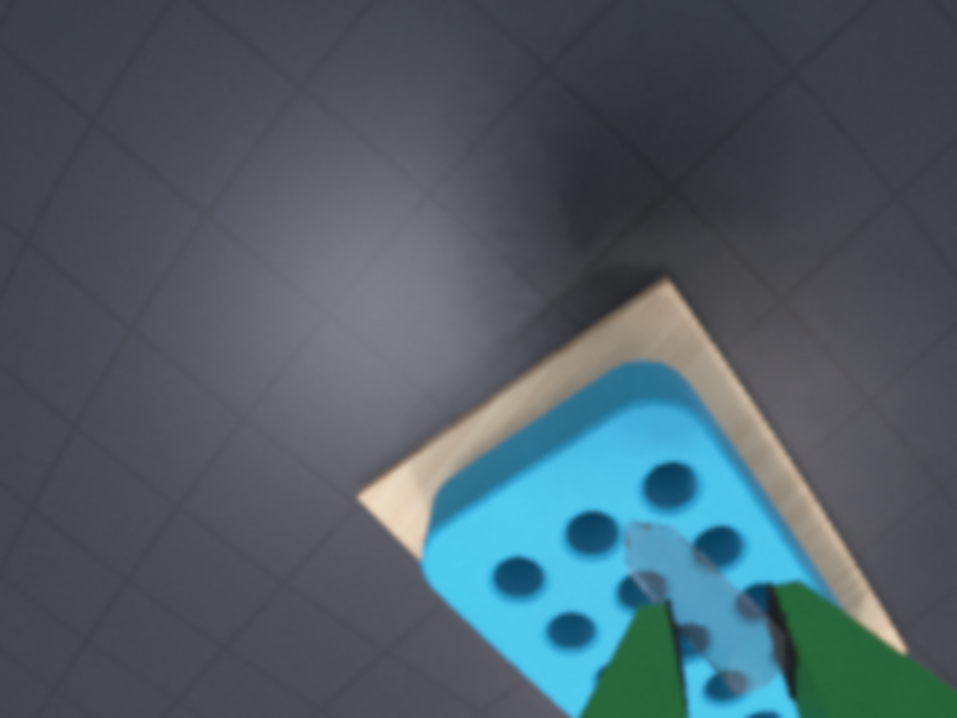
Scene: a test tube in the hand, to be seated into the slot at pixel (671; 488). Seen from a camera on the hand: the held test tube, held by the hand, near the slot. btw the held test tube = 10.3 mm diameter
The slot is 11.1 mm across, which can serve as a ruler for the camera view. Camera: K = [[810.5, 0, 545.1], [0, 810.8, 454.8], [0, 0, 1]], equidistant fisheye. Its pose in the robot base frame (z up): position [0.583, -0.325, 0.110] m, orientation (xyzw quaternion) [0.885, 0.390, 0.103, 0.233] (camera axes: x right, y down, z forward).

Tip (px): (630, 527)
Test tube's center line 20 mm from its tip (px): (686, 586)
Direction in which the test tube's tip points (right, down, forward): [-0.35, -0.38, 0.86]
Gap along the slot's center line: 19.3 mm
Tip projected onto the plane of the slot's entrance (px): (621, 470)
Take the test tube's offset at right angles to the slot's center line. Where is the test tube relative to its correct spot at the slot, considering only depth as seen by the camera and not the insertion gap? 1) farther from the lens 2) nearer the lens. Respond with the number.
2
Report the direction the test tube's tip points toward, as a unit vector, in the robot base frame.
[-0.17, -0.32, -0.93]
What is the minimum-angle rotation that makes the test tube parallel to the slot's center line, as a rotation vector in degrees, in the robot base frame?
[19, -10, 0]
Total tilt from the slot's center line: 21 deg
